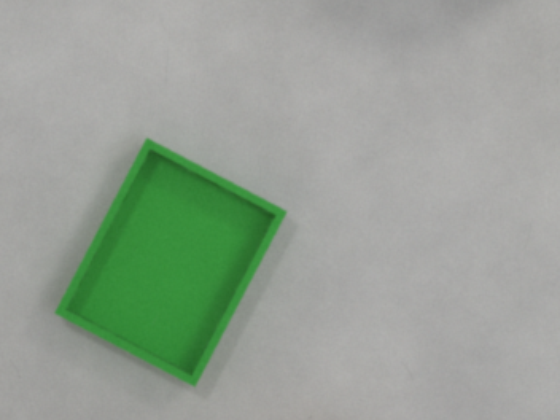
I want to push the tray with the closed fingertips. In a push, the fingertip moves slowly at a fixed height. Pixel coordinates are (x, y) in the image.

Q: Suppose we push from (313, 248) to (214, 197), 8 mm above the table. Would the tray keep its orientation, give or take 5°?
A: No

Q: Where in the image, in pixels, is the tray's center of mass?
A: (170, 262)

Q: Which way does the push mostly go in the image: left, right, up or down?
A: left
